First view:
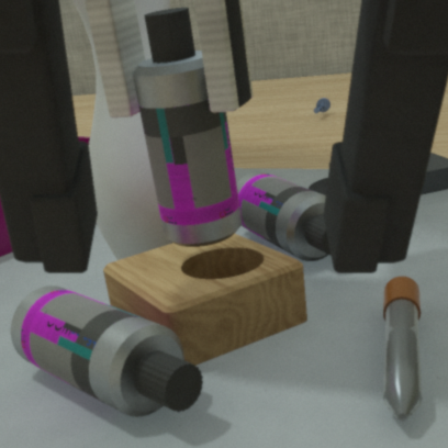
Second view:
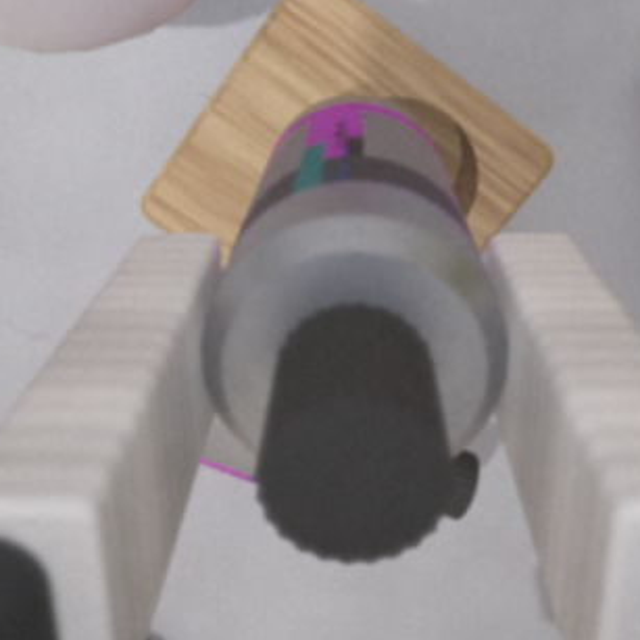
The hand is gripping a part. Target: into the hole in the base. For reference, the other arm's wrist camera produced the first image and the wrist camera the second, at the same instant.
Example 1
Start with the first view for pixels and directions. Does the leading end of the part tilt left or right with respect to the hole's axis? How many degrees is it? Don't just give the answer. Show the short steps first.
Leading end at [203, 233]
50 mm back along its center line: [175, 64]
If it were straight, that would be at [179, 62]
The difference has a component of 4.7 px left
At about 3.63 px/mm, that's 4.7 / 3.63 = 1.3 mm
Its back end leans asin(1.3 / 50) = 1° that way, so its leading end points right
=> Right, 1°
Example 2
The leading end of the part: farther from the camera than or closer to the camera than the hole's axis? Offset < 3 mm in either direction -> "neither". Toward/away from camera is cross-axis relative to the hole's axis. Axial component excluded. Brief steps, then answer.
The first view: leading end at [203, 233], hole at [222, 262]
The second view: leading end at [354, 175], hole at [395, 179]
Let g be the gap along the axis, d the offset away from the first view's camera, and s the offset to the right in the first view
s ≈ -4.4 mm
In the first view it looks 9.5 mm out along the axis: 0.93 g + 0.36 d = 9.5
In the second view it looks -1.9 mm out along the axis: 0.25 g - 0.94 d - 0.21 s = -1.9
Solving: g = 8.2 mm, d = 5.2 mm
=> Farther
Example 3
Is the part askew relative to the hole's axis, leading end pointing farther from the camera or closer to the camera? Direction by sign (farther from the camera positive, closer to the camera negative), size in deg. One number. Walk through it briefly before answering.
If it were straight, the part would be seen about 71° from end-on
It's seen about 69° from end-on
Its back end leans 71 - 69 = 2° closer to the camera, so its leading end points farther from the camera
=> +2
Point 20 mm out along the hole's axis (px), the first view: [214, 199]
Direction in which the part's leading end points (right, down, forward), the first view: [0.15, 0.87, 0.48]
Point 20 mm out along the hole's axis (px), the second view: [403, 218]
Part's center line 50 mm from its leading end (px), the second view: [354, 362]
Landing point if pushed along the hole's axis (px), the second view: [354, 162]
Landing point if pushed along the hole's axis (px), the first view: [207, 258]
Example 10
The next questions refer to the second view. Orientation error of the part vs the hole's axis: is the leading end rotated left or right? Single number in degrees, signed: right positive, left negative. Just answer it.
0
